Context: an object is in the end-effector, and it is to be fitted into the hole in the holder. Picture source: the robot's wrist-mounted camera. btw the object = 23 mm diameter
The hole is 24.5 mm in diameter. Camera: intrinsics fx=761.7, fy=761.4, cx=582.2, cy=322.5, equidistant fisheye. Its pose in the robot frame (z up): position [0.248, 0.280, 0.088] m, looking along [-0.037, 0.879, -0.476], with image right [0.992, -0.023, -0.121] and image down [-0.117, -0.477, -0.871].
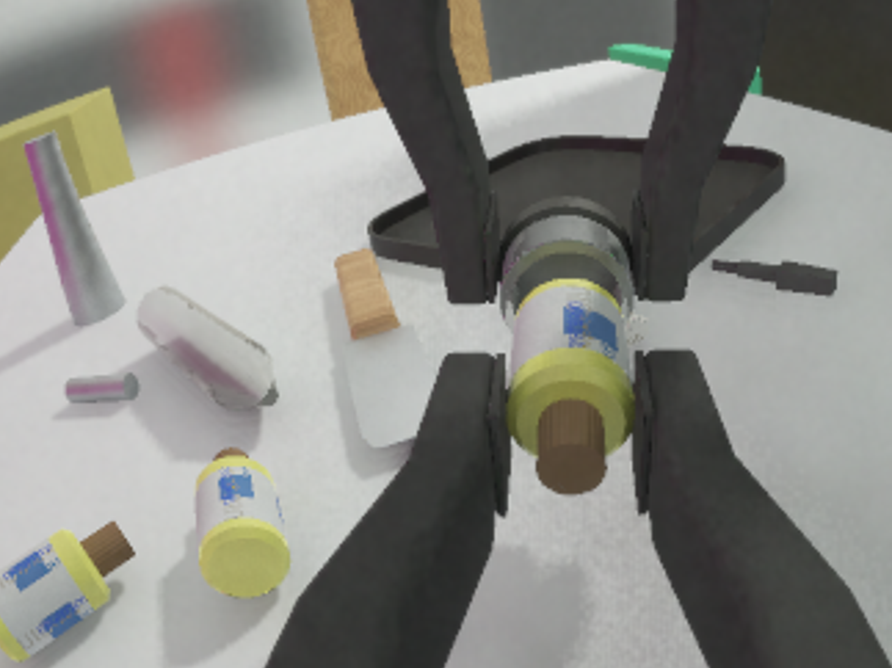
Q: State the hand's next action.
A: It's lined up and straight, so slide it straight in.
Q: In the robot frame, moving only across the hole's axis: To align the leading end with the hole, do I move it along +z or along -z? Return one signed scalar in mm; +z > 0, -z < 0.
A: 0.2
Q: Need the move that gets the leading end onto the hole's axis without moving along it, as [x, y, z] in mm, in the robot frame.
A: [-0.4, 0.0, 0.2]
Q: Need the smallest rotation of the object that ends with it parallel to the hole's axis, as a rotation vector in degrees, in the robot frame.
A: [0, 0, 0]
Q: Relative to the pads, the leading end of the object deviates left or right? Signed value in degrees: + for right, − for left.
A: 0
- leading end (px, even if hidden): (569, 322)
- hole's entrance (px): (566, 301)
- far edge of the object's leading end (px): (569, 359)
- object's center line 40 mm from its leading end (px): (571, 442)
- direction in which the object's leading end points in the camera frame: [-0.02, -0.51, 0.86]
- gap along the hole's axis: 8.6 mm
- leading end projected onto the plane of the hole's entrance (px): (568, 302)
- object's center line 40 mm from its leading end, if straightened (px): (572, 441)
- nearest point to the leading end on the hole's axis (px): (567, 321)
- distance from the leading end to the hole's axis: 0.5 mm
